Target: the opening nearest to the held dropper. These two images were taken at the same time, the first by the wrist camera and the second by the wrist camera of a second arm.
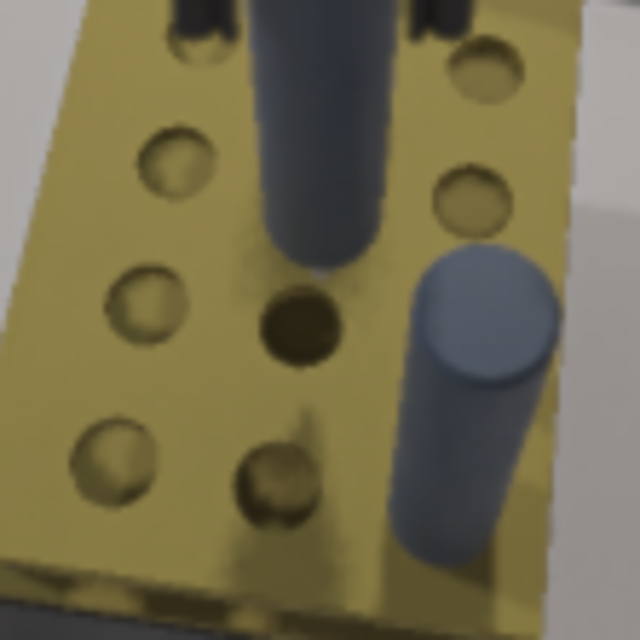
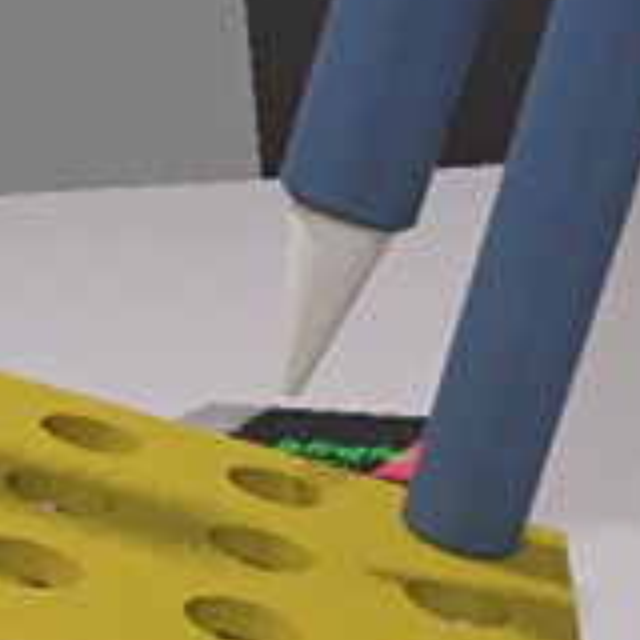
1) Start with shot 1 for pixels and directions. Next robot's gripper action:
Swing the held dropper's tail end 2 degrees to the far side, pivoting on its tip. Shift the held dropper 0.31 cm left and 0.12 cm to the near side. Then slide it straight in.
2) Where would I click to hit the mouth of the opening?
(301, 326)
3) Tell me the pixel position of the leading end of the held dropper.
(323, 273)
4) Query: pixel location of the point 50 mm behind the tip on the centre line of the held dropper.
(323, 116)
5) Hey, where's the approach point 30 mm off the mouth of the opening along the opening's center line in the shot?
(299, 243)
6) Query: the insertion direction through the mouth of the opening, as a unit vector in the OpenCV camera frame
[0.00, 0.56, 0.83]
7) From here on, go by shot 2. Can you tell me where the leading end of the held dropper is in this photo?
(288, 394)
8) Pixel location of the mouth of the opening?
(261, 548)
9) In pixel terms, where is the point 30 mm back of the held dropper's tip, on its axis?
(371, 126)
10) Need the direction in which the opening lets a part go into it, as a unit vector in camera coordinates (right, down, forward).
[-0.28, 0.87, 0.40]
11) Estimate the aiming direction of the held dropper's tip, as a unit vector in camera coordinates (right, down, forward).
[-0.32, 0.86, 0.39]
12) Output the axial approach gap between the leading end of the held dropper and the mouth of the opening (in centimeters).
1.70 cm
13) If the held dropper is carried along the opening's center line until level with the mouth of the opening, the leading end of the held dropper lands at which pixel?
(249, 536)
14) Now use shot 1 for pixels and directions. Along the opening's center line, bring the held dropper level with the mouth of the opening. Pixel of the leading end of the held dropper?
(323, 317)
